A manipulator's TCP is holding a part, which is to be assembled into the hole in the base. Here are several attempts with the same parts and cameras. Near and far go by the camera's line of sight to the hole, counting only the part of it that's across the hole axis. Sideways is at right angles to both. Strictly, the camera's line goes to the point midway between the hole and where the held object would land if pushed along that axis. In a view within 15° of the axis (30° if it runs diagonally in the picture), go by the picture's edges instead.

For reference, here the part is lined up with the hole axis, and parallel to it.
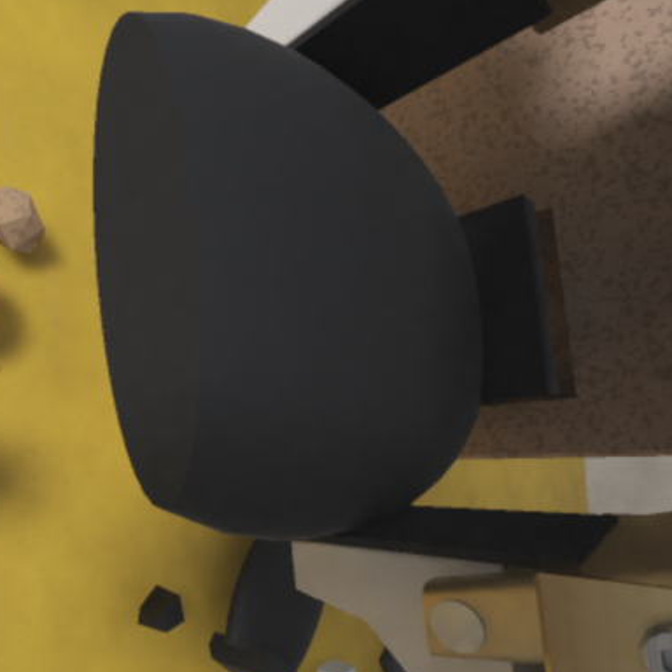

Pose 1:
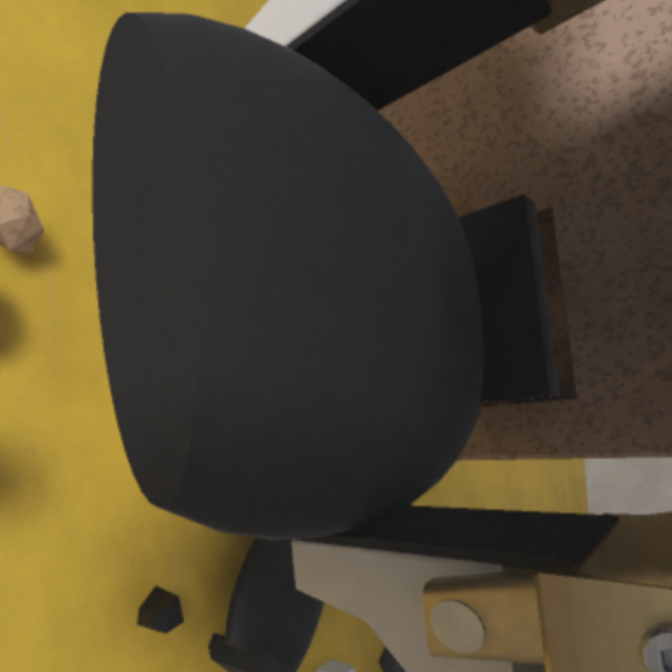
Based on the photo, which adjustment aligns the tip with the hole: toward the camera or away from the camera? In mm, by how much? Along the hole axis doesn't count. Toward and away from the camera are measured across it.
Away, 0.1 mm
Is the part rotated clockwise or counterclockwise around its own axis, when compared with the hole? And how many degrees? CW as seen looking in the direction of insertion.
0 degrees
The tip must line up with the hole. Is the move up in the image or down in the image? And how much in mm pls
0.0 mm
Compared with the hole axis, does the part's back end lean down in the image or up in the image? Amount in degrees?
0 degrees
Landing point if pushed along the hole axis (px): [460, 323]
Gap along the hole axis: 2.8 mm

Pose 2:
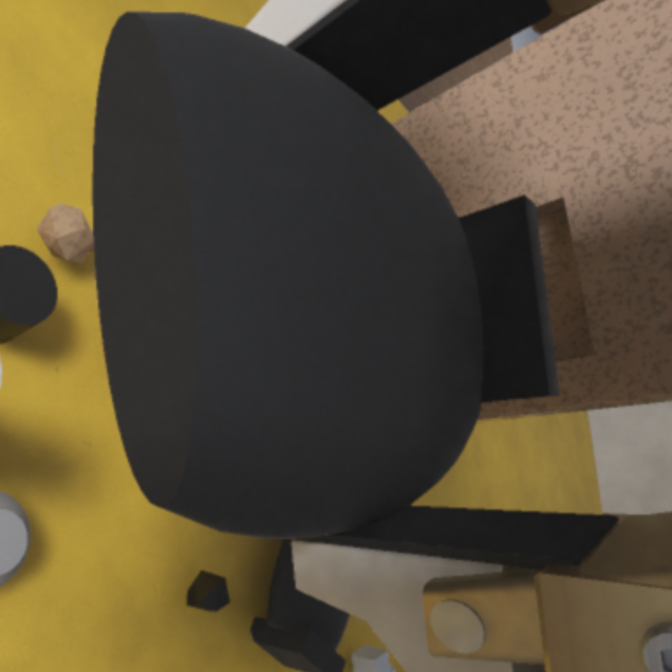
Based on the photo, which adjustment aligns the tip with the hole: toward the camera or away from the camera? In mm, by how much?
Away, 4.4 mm
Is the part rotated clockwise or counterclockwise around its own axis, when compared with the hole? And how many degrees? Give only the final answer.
Clockwise, 3 degrees
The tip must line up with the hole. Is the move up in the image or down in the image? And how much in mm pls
Up, 5.6 mm
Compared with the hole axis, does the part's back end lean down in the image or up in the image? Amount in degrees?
0 degrees
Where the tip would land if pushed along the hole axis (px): [499, 331]
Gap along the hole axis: 23.9 mm

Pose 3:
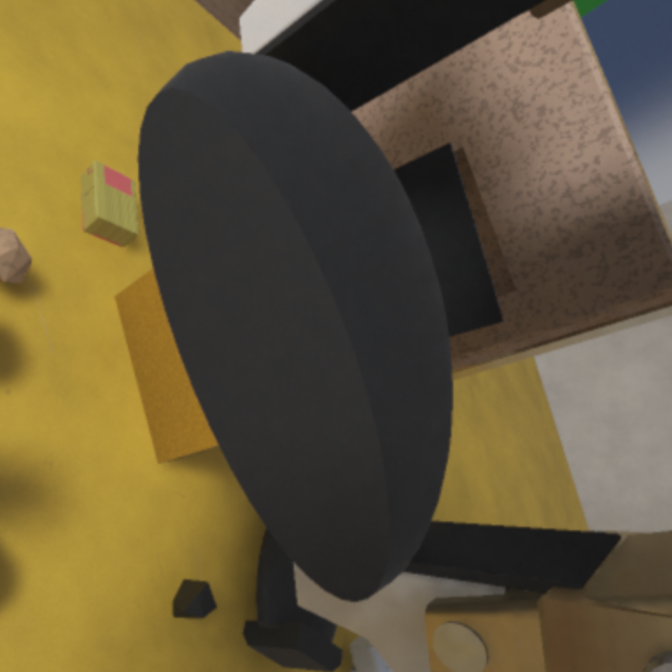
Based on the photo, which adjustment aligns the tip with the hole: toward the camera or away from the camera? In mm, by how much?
Away, 4.1 mm
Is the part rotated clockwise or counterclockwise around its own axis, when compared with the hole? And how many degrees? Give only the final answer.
Clockwise, 5 degrees
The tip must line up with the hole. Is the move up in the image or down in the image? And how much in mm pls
Up, 2.6 mm
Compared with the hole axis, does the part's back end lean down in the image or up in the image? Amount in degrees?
Down, 8 degrees
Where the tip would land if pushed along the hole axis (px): [424, 271]
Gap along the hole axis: 17.4 mm

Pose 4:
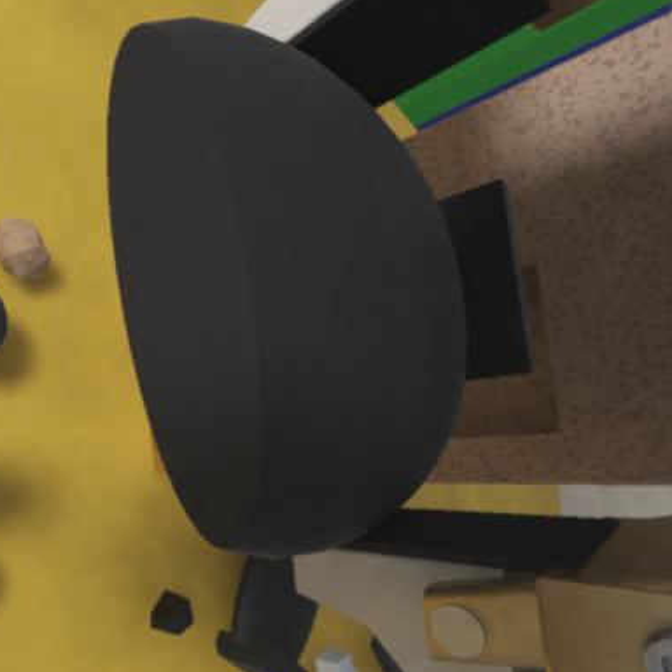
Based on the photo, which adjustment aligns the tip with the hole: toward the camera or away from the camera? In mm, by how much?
Toward, 2.0 mm
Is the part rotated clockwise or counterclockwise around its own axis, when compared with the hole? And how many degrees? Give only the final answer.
0 degrees
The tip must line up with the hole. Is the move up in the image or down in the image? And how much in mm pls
Down, 11.1 mm
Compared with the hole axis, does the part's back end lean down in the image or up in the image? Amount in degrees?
Down, 3 degrees
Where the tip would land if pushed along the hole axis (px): [454, 305]
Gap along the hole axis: 12.6 mm

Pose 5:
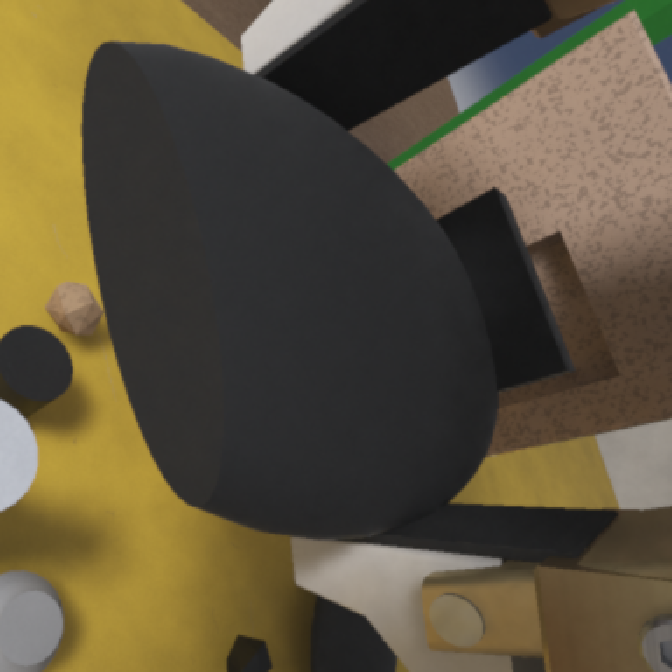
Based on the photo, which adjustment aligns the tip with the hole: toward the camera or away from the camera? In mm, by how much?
0.0 mm
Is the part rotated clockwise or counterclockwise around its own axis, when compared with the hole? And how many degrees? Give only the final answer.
0 degrees
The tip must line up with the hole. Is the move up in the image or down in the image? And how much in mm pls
0.0 mm
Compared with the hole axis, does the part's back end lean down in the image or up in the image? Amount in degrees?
0 degrees
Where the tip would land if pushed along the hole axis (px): [502, 332]
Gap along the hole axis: 28.8 mm

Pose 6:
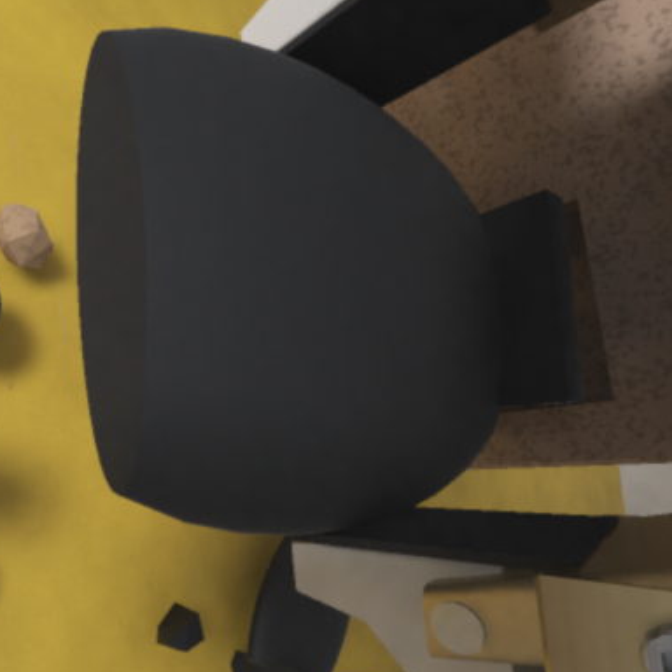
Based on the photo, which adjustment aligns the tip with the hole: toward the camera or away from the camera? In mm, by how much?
Away, 0.1 mm
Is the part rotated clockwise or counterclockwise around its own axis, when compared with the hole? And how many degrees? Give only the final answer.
Clockwise, 2 degrees
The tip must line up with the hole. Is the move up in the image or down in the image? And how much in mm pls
0.0 mm
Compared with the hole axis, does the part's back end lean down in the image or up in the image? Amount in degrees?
0 degrees
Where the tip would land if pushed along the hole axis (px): [483, 324]
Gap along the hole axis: 1.8 mm

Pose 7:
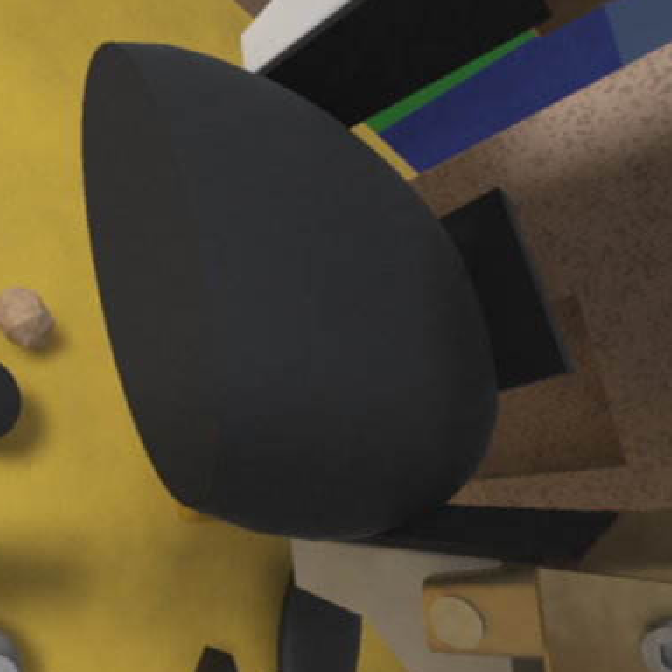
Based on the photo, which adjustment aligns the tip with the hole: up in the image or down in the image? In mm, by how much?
Down, 14.8 mm
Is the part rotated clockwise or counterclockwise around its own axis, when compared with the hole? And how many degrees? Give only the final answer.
Counterclockwise, 4 degrees
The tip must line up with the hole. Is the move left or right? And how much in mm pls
Right, 5.8 mm
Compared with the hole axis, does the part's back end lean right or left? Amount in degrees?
Left, 4 degrees
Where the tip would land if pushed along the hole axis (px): [475, 321]
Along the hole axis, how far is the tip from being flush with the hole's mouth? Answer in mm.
Unclear from nearly end-on: about 7 to 20 mm. A side view would settle it.
